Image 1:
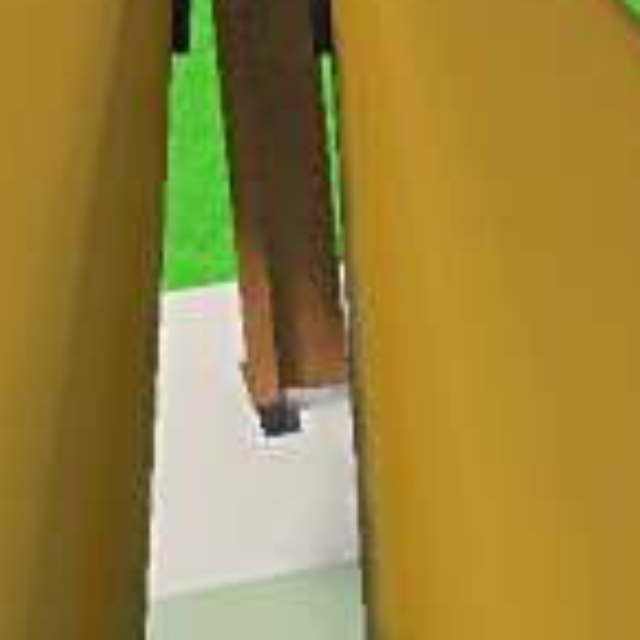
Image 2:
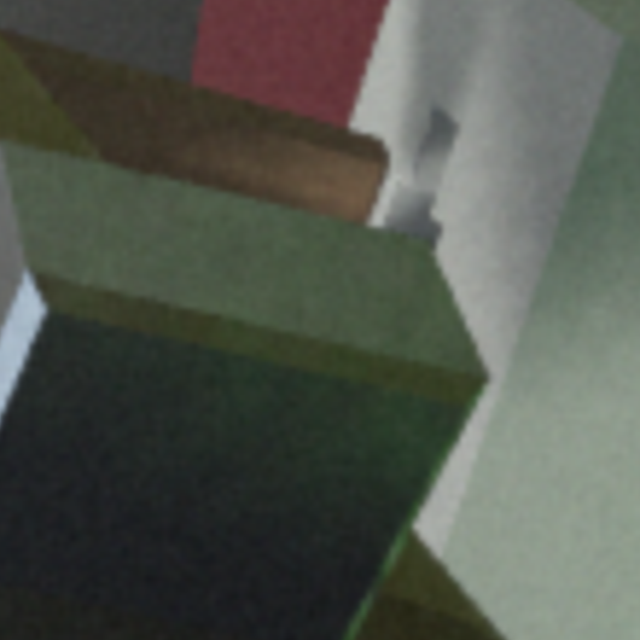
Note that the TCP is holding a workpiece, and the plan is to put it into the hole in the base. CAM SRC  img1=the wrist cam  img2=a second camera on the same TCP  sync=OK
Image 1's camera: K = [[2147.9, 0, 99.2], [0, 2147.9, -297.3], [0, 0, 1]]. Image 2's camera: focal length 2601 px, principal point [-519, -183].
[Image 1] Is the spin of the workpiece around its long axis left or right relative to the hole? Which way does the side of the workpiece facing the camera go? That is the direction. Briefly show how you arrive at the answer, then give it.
Across its tip, its midline runs from [257, 384] to [342, 379]
Matched to the hole, that would run from [259, 389] to [340, 373]
So it's rolled about 15° left
Final answer: Left
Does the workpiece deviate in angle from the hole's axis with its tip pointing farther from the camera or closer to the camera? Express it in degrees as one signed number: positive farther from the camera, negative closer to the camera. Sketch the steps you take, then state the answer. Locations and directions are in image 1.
Tip at [300, 381]
30 mm back along its center line: [266, 13]
If it were straight, that would be at [296, 52]
The difference has a component of 47.7 px farther from the camera
At about 7.52 px/mm, that's 47.7 / 7.52 = 6.3 mm
Its tail end leans asin(6.3 / 30) = 12° that way, so its tip points closer to the camera
Final answer: -12
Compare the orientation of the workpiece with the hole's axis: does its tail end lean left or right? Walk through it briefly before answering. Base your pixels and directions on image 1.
Tip at [300, 381]
30 mm back along its center line: [266, 13]
If it were straight, that would be at [296, 52]
The difference has a component of 31.3 px left
At about 13.76 px/mm, that's 31.3 / 13.76 = 2.3 mm
Its tail end leans asin(2.3 / 30) = 4° that way, so its tip points right
Final answer: Left
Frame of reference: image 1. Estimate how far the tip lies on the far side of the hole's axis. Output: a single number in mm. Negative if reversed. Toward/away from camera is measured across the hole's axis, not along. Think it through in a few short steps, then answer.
Image 1: tip at [300, 381], hole at [305, 388]
Image 2: tip at [371, 209], hole at [423, 185]
Let g be the gap along the axis, d the offset away from image 1's camera, and s the offset to the right in image 1
s ≈ -0.4 mm
In image 1 it looks 0.5 mm out along the axis: 0.75 g + 0.67 d = 0.5
In image 2 it looks 2.4 mm out along the axis: 0.93 g + 0.32 d - 0.19 s = 2.4
Solving: g = 3.6 mm, d = -3.3 mm
Final answer: -3.3
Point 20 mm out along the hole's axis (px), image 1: [303, 181]
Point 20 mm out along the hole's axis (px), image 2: [89, 102]
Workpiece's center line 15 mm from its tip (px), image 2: [110, 132]
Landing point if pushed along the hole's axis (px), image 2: [432, 224]
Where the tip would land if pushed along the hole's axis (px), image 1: [300, 418]
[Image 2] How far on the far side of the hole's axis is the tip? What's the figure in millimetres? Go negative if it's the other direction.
-2.6
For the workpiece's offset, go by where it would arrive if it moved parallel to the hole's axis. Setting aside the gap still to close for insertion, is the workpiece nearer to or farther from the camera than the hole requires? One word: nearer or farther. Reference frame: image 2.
nearer
